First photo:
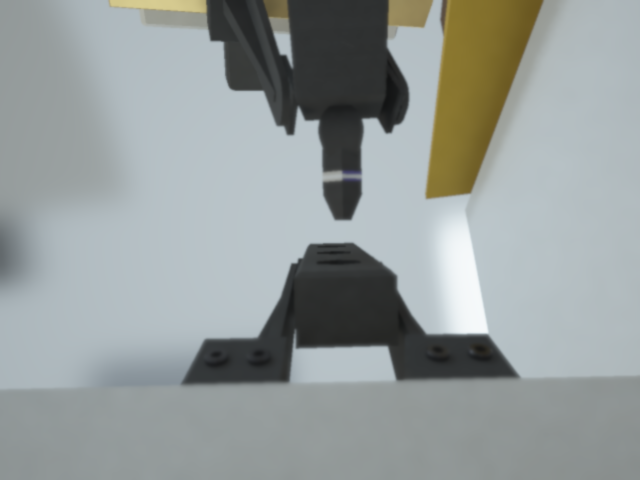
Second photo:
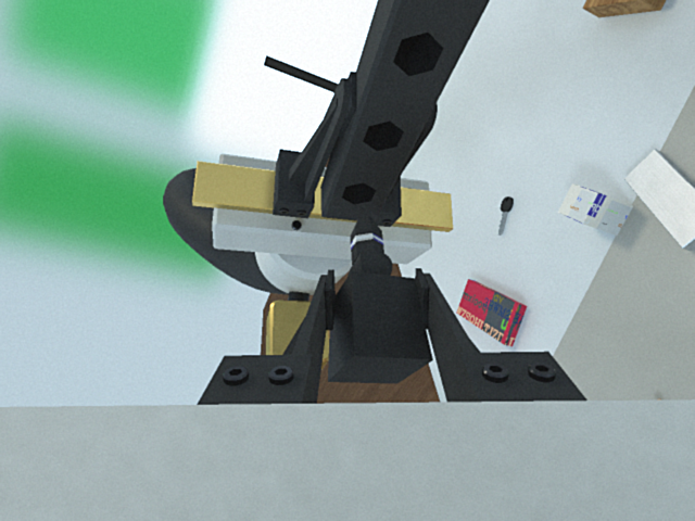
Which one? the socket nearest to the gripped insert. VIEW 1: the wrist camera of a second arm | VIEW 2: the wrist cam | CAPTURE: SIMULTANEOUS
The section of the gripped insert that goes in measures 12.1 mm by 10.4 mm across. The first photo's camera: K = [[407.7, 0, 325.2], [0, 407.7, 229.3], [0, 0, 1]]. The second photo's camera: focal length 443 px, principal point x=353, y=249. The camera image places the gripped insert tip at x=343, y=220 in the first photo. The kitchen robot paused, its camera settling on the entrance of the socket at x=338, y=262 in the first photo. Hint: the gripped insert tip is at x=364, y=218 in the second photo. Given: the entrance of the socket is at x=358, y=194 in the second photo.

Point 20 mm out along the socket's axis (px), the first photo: x=336, y=189
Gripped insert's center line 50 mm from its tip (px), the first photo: x=339, y=35
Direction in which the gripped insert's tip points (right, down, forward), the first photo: [0.02, 1.00, 0.03]
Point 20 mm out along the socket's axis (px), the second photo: x=362, y=237
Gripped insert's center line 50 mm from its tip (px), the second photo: x=375, y=347
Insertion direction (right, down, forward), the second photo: [-0.06, -0.86, 0.51]
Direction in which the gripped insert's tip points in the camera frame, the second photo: [-0.06, -0.86, 0.51]
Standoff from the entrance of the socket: 11.4 mm
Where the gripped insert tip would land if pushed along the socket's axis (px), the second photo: x=362, y=194
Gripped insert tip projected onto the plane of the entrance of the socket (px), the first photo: x=344, y=262
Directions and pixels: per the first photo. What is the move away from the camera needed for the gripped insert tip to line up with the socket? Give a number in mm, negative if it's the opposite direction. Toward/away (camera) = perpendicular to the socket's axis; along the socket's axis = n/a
-0.1
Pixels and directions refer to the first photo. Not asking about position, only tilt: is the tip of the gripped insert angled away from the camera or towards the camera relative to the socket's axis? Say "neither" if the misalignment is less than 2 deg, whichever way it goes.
neither
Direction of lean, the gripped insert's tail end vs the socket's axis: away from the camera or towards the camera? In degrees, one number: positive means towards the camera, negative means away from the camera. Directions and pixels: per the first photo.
0
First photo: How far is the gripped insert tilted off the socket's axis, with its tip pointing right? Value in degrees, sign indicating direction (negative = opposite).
0
